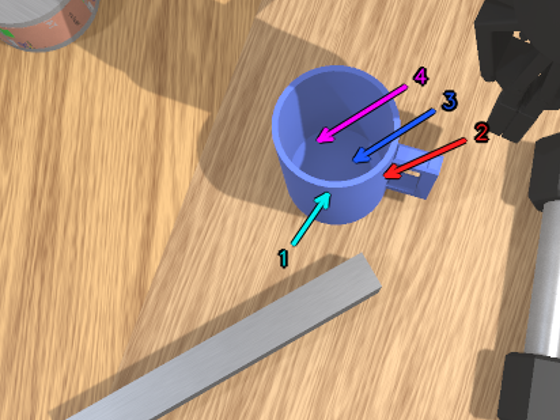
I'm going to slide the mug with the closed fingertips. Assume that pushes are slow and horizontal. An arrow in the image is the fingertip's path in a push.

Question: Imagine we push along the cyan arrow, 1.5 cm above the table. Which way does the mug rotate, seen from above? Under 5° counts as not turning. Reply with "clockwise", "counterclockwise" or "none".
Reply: none
